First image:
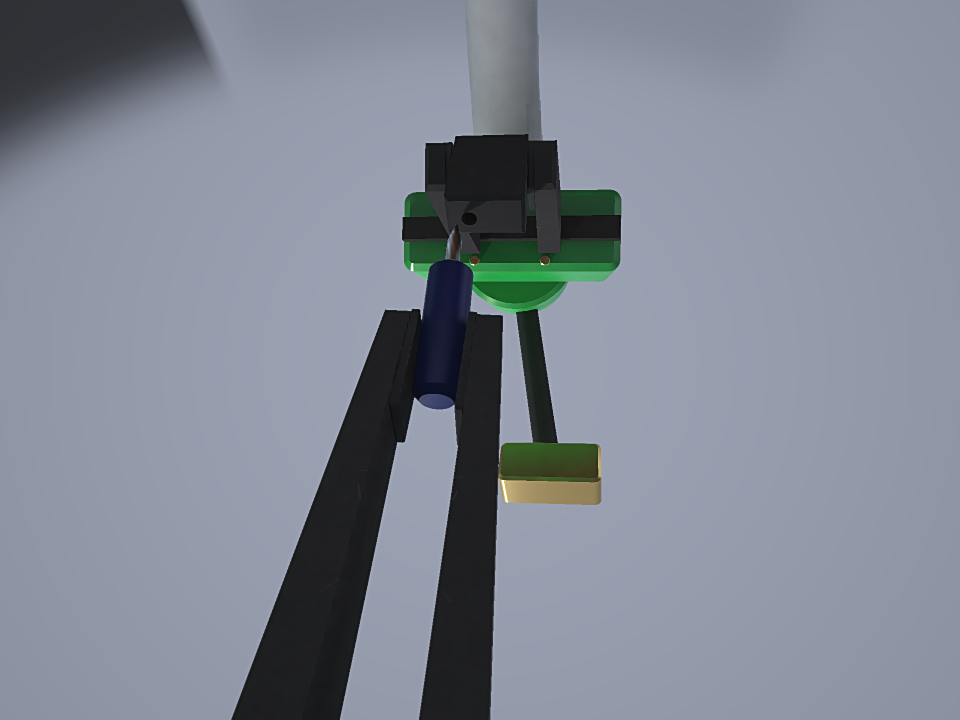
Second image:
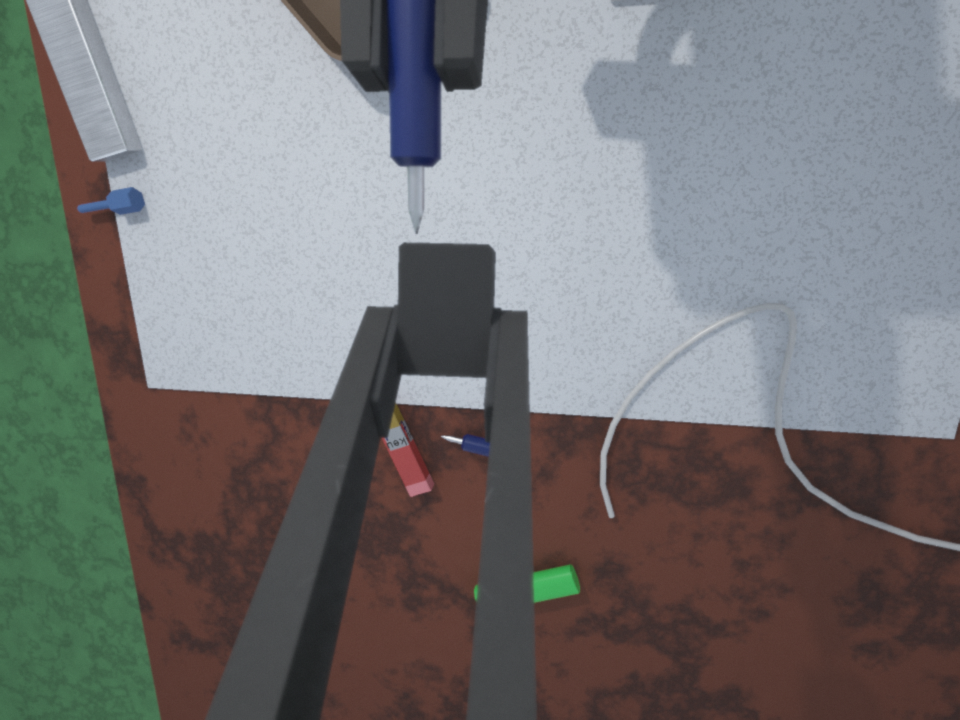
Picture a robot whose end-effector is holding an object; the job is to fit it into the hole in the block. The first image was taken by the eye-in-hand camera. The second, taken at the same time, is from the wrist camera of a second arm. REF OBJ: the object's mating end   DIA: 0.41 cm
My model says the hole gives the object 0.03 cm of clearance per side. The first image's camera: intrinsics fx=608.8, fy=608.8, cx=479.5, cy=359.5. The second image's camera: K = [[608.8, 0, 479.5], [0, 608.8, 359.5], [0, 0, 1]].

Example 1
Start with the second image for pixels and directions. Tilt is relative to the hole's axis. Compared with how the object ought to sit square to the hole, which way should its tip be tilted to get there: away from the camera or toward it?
Toward it

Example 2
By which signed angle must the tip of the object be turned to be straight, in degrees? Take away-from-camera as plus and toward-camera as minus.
-9°

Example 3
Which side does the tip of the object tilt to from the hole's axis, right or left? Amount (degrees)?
1° right
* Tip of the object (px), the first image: (456, 225)
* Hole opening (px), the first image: (469, 218)
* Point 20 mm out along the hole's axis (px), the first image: (462, 264)
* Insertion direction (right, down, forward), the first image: [0.08, -0.77, 0.63]
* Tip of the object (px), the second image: (416, 233)
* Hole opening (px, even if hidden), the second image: (430, 244)
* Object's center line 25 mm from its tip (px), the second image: (415, 128)
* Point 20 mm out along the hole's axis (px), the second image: (431, 163)
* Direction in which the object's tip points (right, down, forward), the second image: [-0.02, 0.97, 0.25]
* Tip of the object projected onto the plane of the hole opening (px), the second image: (416, 244)
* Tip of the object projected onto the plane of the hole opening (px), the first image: (457, 219)
